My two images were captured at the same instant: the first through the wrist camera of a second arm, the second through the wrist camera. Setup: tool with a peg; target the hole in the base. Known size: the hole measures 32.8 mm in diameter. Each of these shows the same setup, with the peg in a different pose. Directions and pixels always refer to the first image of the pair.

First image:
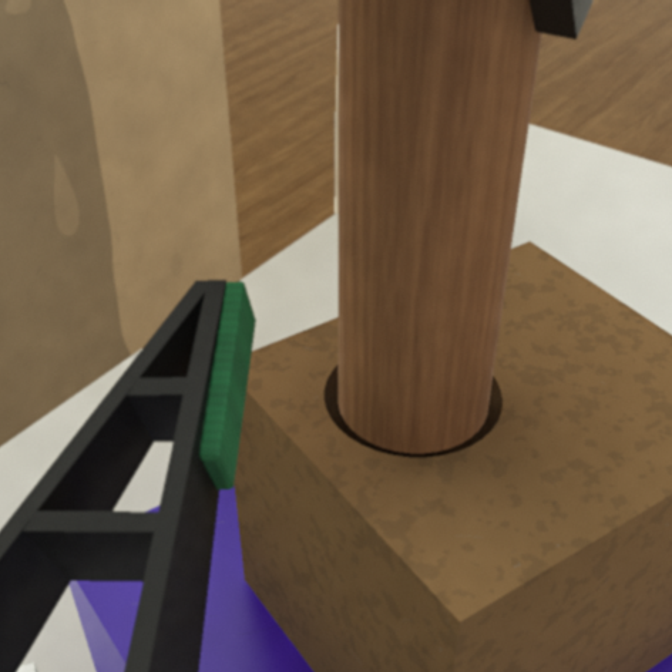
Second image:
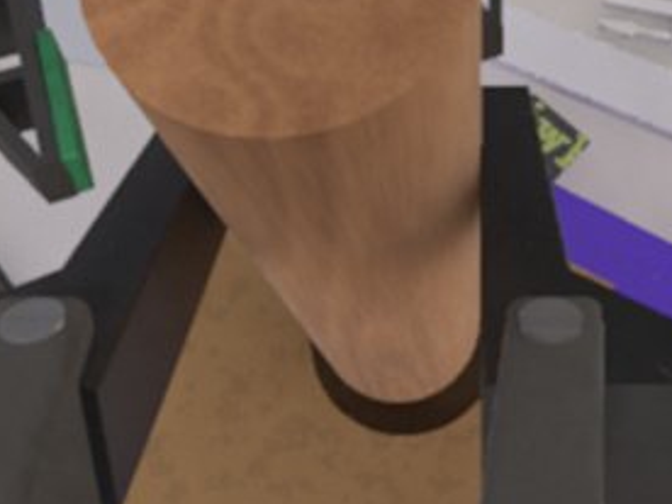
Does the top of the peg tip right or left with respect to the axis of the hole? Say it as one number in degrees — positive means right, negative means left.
0

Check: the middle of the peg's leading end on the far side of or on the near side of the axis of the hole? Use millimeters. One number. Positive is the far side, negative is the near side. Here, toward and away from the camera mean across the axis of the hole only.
-2.7

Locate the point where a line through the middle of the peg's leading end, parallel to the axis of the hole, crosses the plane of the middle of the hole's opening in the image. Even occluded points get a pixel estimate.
(412, 404)

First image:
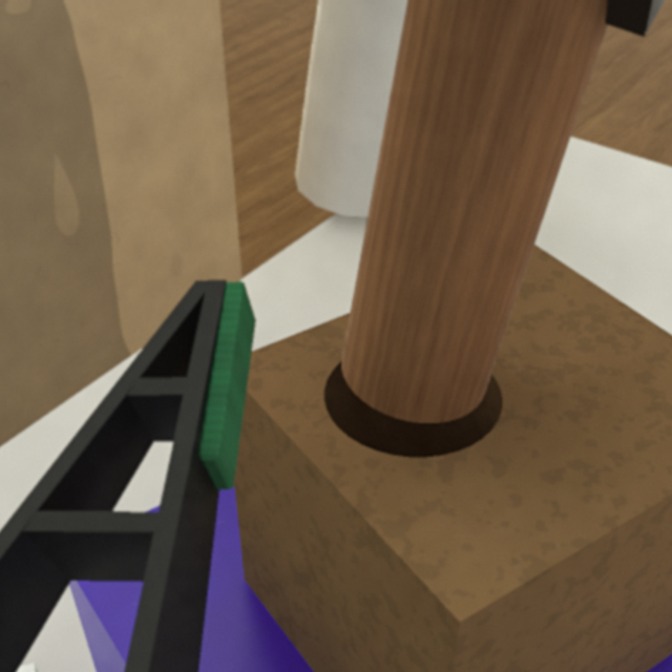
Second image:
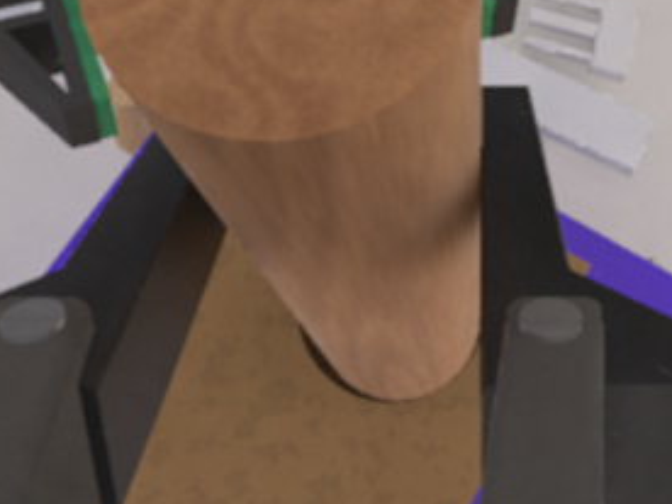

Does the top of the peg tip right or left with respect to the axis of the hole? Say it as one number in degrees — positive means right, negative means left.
8

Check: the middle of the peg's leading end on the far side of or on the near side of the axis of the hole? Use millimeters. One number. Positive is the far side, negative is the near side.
3.1

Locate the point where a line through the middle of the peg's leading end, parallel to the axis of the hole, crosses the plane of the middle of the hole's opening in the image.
(413, 383)

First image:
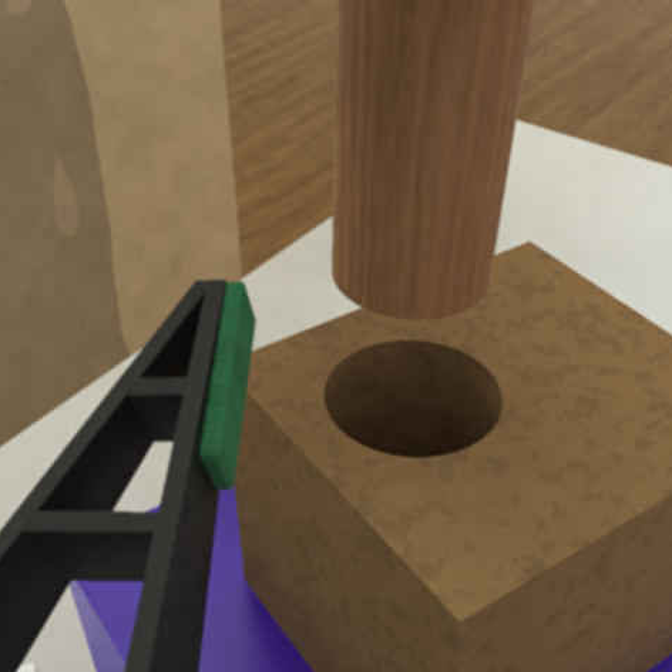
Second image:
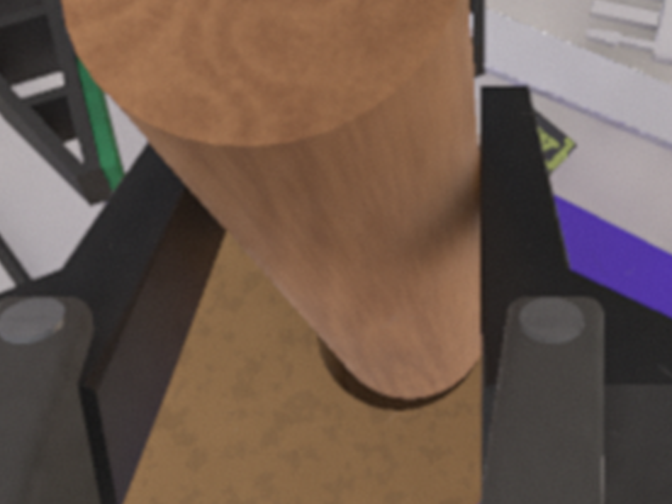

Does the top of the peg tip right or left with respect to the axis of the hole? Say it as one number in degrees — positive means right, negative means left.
1

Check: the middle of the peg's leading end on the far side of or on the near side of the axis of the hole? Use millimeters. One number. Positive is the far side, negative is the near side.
4.4

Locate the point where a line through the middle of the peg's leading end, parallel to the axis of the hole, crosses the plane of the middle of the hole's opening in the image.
(404, 378)

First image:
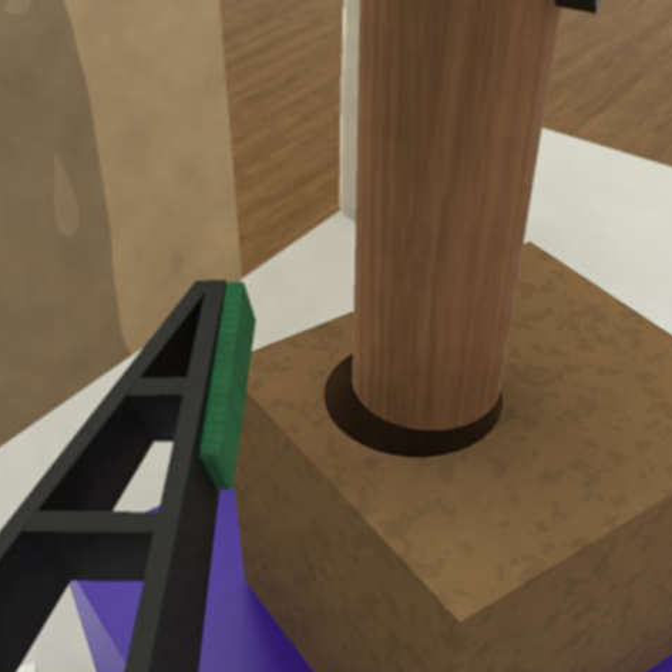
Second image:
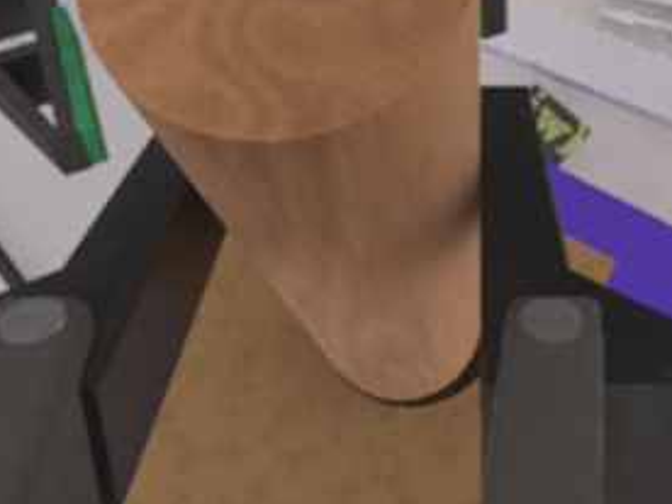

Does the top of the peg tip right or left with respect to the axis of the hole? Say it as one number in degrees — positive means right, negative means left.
0

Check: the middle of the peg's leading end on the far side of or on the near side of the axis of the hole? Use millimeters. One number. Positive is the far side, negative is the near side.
1.3

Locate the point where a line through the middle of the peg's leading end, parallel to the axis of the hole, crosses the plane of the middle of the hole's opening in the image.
(425, 391)

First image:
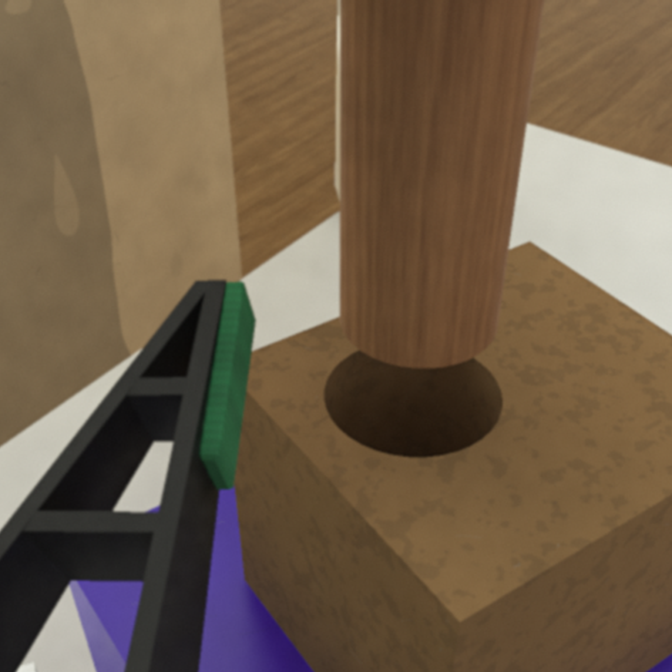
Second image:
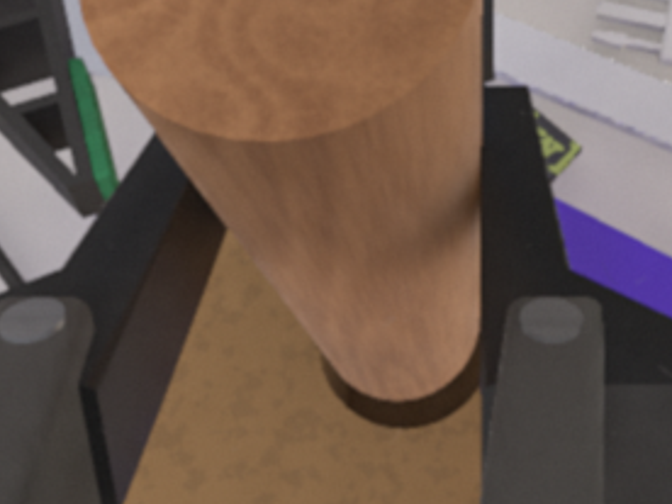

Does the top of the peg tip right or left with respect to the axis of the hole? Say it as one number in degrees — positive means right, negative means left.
0

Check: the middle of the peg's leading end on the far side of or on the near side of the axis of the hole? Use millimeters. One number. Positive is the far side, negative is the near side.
0.0

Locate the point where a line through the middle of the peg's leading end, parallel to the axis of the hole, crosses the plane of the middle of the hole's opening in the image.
(413, 394)

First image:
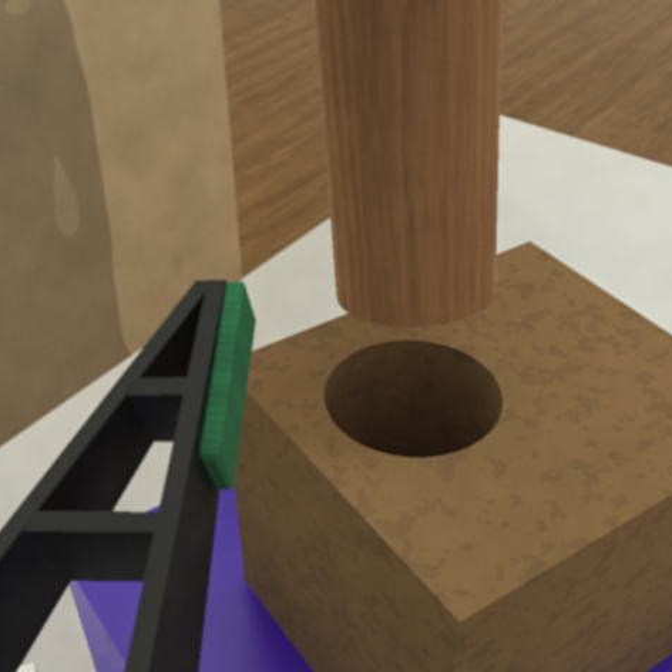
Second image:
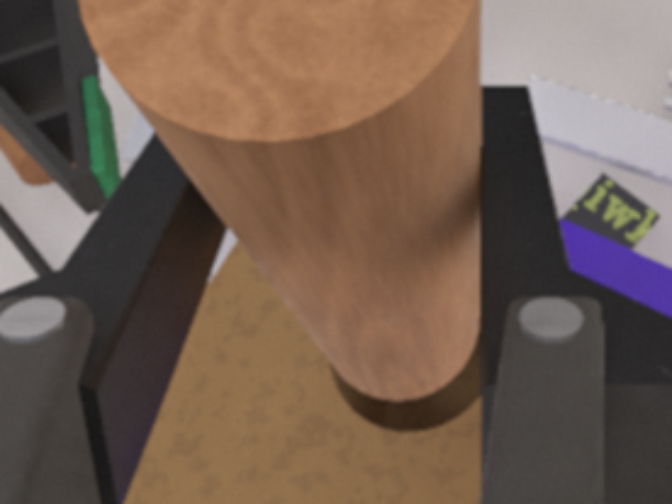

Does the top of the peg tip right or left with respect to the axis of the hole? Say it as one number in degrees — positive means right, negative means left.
-5

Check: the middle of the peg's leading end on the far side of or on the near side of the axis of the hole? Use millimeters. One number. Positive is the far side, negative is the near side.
2.7

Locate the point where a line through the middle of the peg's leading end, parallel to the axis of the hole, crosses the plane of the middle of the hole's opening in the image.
(409, 385)
